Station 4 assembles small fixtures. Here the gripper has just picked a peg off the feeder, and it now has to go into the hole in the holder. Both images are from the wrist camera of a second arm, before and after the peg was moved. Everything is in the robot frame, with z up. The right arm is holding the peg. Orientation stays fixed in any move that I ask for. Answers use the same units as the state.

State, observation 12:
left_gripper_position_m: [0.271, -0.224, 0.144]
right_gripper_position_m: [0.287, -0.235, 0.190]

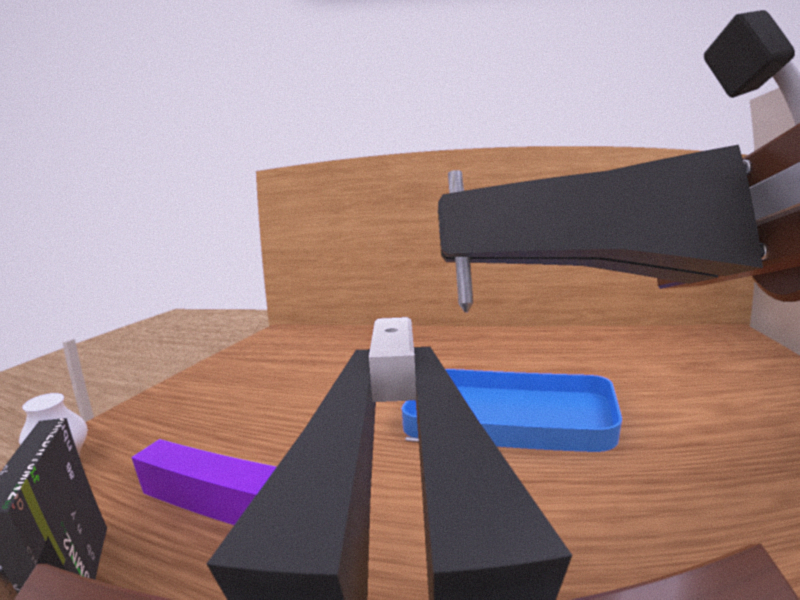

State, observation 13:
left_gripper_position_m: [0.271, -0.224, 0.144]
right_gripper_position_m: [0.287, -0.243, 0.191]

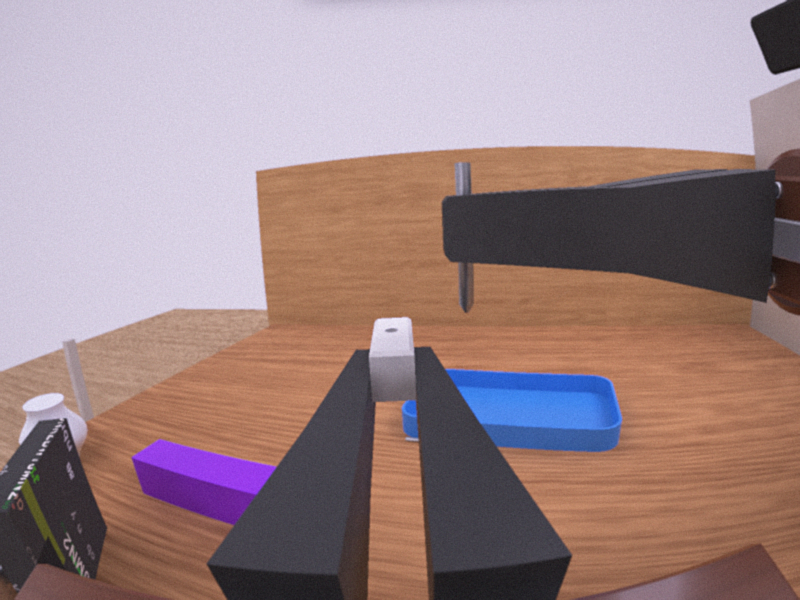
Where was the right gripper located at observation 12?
[0.287, -0.235, 0.190]
